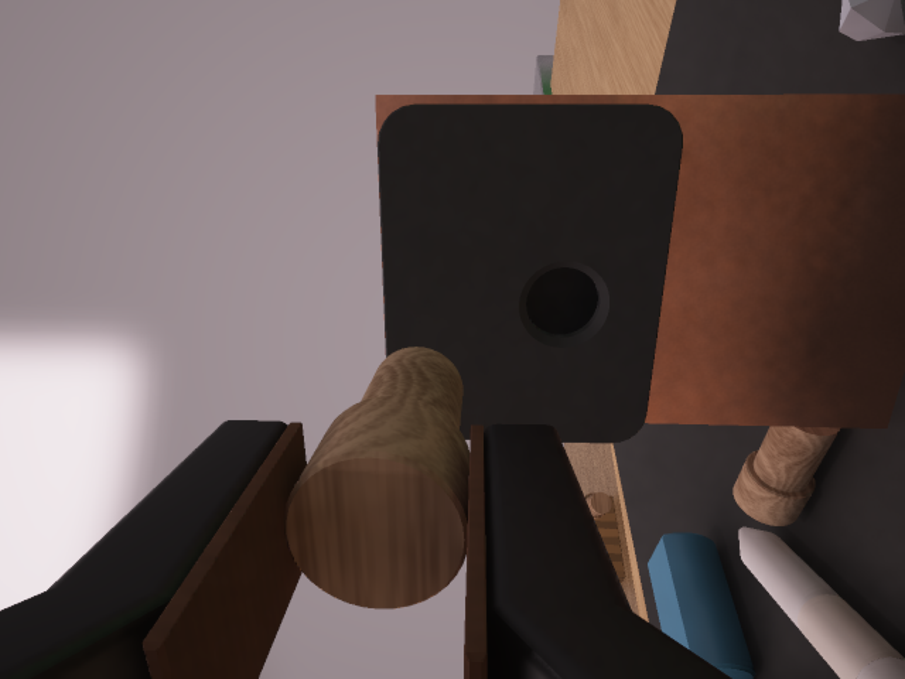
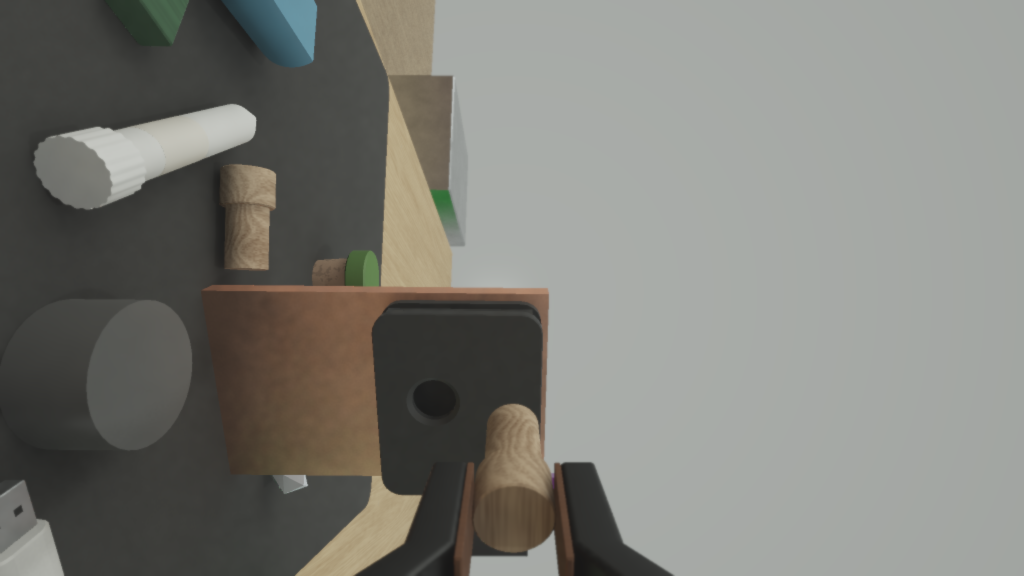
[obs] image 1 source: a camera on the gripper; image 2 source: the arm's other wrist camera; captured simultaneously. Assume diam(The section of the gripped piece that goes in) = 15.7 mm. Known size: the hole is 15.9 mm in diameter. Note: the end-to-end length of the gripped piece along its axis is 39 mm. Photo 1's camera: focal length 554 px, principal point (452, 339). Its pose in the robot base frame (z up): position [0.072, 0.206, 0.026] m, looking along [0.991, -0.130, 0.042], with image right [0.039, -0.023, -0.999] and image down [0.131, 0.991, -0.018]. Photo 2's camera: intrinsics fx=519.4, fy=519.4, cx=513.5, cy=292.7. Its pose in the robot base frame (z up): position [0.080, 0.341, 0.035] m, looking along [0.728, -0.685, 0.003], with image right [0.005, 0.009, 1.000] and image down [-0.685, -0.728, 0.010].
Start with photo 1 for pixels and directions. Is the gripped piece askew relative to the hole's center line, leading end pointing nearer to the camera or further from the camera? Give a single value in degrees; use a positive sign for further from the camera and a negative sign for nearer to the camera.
2
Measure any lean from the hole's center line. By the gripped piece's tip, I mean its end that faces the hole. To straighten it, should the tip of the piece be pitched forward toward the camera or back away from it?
The tip should be pitched forward toward the camera.
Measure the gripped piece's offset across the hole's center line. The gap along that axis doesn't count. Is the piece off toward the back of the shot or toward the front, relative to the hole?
Toward the back
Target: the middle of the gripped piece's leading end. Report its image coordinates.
(417, 389)
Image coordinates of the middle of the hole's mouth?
(564, 305)
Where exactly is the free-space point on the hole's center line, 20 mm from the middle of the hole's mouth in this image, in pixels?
(580, 336)
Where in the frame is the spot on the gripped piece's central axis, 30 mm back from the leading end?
(389, 487)
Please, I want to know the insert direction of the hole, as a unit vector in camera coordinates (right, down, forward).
[0.04, -0.34, 0.94]
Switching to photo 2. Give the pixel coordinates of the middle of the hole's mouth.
(433, 402)
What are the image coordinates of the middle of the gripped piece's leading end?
(512, 426)
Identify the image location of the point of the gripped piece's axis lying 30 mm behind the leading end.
(513, 492)
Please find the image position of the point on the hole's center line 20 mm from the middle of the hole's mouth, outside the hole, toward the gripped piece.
(424, 431)
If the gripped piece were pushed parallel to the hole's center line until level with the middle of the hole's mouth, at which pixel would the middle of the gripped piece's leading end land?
(512, 384)
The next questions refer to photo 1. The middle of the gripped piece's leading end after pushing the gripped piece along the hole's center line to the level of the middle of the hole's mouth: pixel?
(431, 335)
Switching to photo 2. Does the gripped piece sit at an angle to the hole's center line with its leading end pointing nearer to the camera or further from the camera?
Nearer
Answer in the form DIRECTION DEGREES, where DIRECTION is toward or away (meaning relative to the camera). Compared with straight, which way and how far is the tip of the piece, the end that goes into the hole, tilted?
toward 2
